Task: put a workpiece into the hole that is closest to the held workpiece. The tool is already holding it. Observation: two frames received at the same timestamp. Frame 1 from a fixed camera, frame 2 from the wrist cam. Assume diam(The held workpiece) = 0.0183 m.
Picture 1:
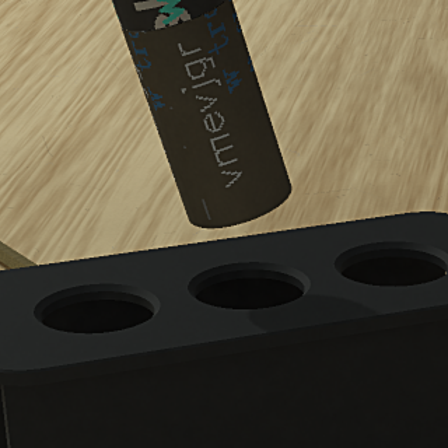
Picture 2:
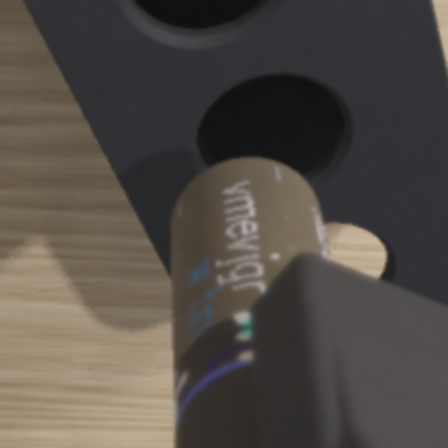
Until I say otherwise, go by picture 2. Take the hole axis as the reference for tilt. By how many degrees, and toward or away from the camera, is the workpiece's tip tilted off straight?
15 degrees, away from the camera.

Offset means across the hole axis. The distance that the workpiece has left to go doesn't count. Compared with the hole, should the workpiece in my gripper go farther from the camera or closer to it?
It should go farther from the camera.

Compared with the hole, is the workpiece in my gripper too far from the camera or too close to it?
It's too close to the camera.

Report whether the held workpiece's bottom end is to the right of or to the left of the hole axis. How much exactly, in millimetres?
Left, 4.6 mm

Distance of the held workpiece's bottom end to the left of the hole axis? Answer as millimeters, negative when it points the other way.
+4.6

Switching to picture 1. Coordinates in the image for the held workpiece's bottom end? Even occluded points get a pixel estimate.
[240, 204]

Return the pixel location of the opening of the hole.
[249, 285]

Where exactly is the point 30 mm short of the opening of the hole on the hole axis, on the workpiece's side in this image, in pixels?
[241, 119]

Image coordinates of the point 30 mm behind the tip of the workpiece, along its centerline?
[184, 37]

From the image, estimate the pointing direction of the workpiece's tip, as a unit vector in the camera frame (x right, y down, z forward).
[0.26, 0.82, 0.50]

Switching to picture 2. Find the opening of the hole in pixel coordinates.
[270, 142]

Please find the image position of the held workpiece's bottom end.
[245, 225]

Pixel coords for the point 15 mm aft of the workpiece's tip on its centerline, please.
[252, 287]

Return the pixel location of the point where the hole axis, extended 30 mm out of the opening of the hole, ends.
[296, 305]

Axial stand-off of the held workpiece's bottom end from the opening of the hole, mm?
16.6 mm

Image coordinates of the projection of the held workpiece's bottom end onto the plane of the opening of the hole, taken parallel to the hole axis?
[234, 141]

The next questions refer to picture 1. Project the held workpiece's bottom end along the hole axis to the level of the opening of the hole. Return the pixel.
[245, 295]

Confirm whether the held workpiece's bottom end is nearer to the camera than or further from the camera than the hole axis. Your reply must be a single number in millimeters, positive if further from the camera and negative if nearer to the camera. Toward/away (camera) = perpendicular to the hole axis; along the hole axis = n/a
-4.7

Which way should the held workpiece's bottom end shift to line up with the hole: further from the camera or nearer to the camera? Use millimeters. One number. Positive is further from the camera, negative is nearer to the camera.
+4.7

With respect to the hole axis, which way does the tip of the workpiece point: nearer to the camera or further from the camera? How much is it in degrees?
Further, 1 degree

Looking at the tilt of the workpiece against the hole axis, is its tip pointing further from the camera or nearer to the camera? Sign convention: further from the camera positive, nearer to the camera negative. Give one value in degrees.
+1
